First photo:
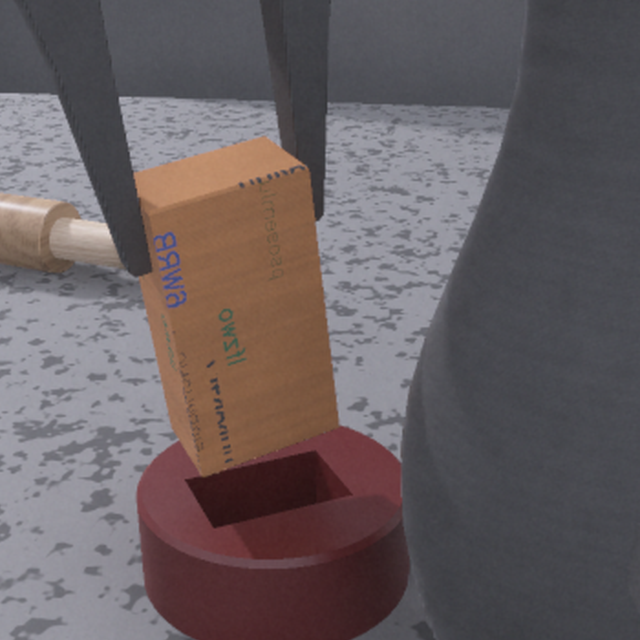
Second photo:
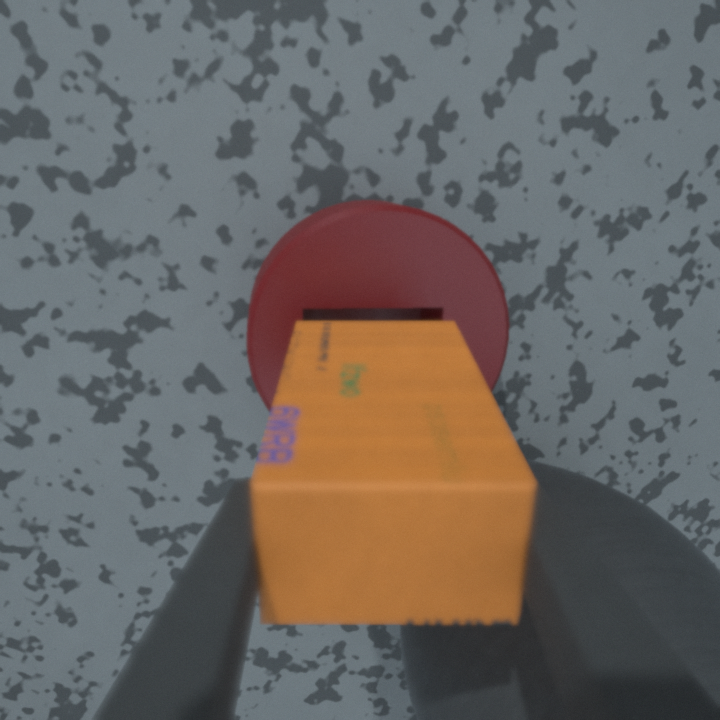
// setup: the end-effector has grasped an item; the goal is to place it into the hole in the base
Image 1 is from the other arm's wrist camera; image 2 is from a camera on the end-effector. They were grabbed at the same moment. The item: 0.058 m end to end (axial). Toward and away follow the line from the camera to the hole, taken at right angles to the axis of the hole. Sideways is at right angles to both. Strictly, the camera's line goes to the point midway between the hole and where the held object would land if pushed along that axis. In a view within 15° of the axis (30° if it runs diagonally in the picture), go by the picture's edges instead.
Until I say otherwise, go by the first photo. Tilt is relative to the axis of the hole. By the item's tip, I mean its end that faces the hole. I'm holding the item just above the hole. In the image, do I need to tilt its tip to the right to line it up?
No

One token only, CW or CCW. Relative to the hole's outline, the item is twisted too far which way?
CCW

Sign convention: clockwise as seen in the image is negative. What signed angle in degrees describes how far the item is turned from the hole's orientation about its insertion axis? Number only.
2

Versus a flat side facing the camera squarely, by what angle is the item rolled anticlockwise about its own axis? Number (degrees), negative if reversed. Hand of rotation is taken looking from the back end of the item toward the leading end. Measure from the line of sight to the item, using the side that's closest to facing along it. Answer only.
+17

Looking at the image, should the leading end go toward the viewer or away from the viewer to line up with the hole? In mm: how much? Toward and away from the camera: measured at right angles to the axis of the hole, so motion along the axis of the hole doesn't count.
Toward, 0.4 mm

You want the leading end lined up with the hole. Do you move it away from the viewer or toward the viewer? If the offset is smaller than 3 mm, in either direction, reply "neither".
neither

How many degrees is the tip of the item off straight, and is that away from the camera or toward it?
7°, away from the camera

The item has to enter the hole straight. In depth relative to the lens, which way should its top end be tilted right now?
Away from the lens
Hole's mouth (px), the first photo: (267, 487)
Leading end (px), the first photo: (254, 429)
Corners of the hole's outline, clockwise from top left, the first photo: (184, 479), (315, 450), (353, 494), (213, 528)
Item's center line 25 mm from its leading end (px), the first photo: (237, 327)
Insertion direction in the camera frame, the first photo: [0.04, 0.91, 0.41]
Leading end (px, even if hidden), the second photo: (374, 366)
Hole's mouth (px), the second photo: (372, 352)
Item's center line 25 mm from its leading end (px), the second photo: (379, 424)
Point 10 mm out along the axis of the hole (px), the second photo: (380, 366)
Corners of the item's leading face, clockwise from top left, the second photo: (299, 323), (450, 323), (445, 408), (302, 408)
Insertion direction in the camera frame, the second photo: [-0.14, -0.30, 0.94]
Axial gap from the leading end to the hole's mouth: 13.9 mm
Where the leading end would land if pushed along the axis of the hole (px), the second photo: (363, 347)
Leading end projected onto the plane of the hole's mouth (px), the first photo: (256, 486)
